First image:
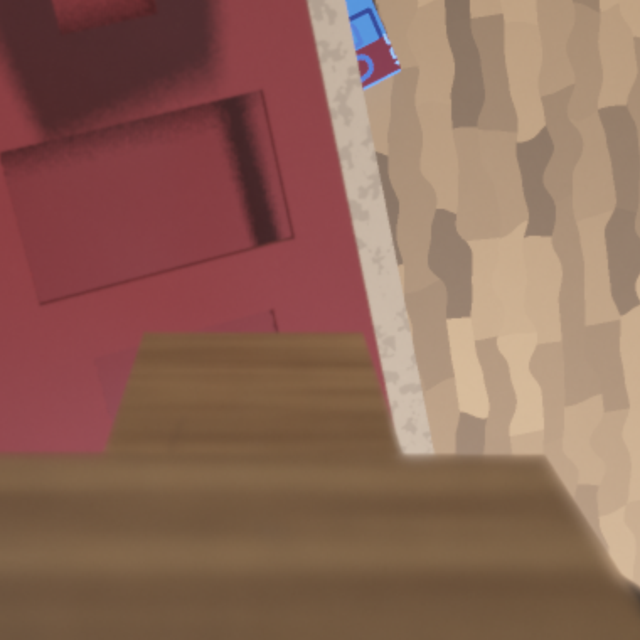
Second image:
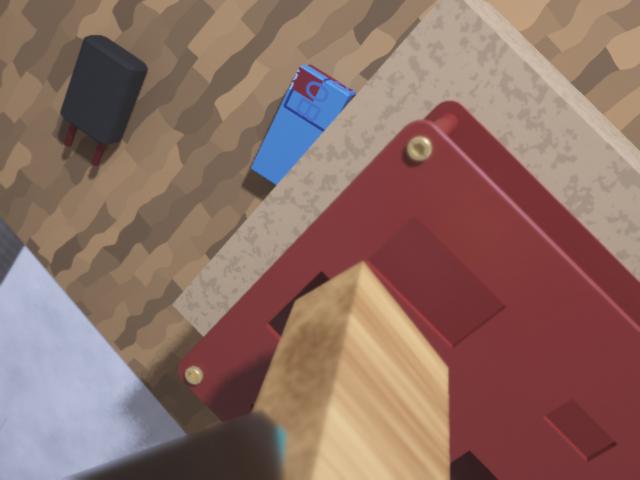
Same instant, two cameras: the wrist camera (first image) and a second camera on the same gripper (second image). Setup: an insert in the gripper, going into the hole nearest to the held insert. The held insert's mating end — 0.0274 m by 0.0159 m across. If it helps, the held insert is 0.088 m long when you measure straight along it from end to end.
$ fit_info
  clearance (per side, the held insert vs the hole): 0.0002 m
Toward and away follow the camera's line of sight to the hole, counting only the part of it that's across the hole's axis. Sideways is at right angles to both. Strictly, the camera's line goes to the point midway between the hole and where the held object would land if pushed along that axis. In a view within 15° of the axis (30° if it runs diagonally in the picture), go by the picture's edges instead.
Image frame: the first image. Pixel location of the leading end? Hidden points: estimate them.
(253, 388)
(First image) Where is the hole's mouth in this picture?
(197, 383)
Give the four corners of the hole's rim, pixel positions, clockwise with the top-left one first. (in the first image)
(93, 358), (273, 308), (295, 407), (120, 458)
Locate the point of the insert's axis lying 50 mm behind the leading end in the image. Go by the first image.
(252, 613)
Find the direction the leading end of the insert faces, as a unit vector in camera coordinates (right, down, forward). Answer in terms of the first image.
[0.02, -0.22, 0.98]
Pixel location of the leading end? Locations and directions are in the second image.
(372, 330)
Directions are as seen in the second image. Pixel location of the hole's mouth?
(433, 283)
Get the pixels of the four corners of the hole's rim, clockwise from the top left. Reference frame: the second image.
(365, 261), (414, 215), (506, 307), (451, 348)
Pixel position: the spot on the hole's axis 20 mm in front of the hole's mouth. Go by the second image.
(415, 322)
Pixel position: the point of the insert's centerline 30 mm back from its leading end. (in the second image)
(352, 446)
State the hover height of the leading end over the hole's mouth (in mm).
24.3 mm
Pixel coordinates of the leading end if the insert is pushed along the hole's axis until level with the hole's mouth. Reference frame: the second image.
(400, 283)
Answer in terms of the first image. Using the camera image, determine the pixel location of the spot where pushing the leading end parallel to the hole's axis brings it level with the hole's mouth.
(219, 339)
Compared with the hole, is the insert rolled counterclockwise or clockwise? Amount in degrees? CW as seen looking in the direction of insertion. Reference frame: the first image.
Clockwise, 12°
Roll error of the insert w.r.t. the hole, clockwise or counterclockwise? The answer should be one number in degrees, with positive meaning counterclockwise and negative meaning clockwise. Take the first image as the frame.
-12
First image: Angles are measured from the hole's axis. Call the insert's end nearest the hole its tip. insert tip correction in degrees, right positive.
-12
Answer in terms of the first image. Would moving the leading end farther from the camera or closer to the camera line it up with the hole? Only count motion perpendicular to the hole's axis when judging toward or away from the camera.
Farther
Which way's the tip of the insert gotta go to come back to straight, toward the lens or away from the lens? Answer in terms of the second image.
Away
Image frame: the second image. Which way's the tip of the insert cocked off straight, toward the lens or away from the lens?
Toward
